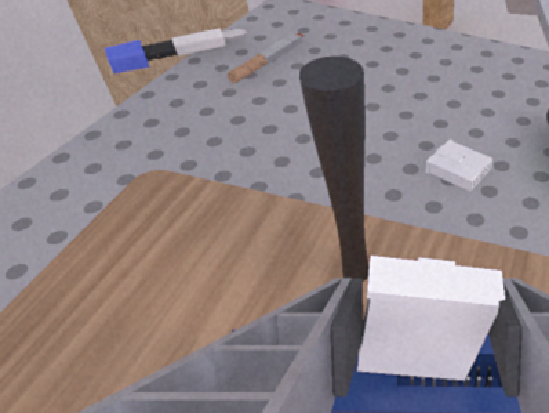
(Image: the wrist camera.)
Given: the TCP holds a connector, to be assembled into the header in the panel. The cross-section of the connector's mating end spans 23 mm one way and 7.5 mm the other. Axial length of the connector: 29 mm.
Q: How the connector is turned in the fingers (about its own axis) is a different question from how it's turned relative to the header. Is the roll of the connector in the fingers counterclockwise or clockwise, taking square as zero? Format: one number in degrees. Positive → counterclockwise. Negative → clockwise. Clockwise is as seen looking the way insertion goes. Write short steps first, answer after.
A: Across its bottom, its midline runs from (358, 355) to (463, 365)
Square in the fingers, that would run from (358, 355) to (463, 365)
So it's rolled about 0°
=> 0
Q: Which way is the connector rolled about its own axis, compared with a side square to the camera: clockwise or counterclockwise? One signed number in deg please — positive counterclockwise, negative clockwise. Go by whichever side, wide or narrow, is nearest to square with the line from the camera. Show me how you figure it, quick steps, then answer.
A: Across its bottom, its midline runs from (358, 355) to (463, 365)
Square to the camera, that would run from (361, 343) to (461, 377)
So it's rolled about 15° counterclockwise
=> 15
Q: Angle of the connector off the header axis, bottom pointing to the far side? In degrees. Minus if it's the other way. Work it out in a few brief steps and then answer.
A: Bottom at (411, 360)
20 mm back along its center line: (428, 308)
If it were straight, that would be at (411, 306)
The difference has a component of 0.2 px to the near side
At about 4.34 px/mm, that's 0.2 / 4.34 = 0.0 mm
Its back end leans asin(0.0 / 20) = 0° that way
=> 0
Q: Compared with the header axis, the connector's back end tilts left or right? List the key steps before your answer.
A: Bottom at (411, 360)
20 mm back along its center line: (428, 308)
If it were straight, that would be at (411, 306)
The difference has a component of 17.5 px right
At about 5.24 px/mm, that's 17.5 / 5.24 = 3.3 mm
Its back end leans asin(3.3 / 20) = 9° that way, so its bottom points left
=> Right
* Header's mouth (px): (451, 369)
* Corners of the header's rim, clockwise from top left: (398, 352), (503, 353), (506, 387), (397, 386)
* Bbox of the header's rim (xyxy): [397, 352, 506, 387]
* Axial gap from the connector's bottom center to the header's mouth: 3.6 mm
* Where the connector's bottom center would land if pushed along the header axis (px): (411, 368)
